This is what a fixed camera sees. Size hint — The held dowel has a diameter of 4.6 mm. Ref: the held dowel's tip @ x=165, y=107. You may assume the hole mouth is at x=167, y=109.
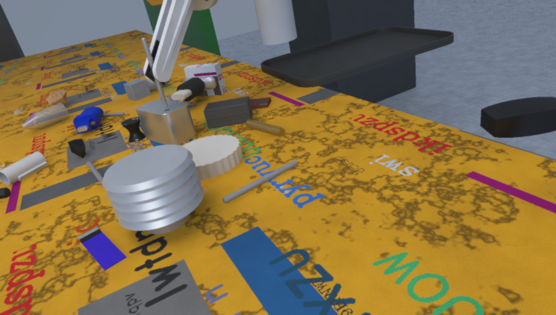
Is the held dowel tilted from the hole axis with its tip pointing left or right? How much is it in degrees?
0°
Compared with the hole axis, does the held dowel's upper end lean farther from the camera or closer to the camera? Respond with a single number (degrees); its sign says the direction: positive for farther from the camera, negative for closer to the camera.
0
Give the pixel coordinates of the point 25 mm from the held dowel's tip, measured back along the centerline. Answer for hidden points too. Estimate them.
x=157, y=82
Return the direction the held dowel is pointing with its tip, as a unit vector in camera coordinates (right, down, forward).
[0.18, 0.88, 0.44]
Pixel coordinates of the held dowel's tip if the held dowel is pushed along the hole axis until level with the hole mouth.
x=166, y=110
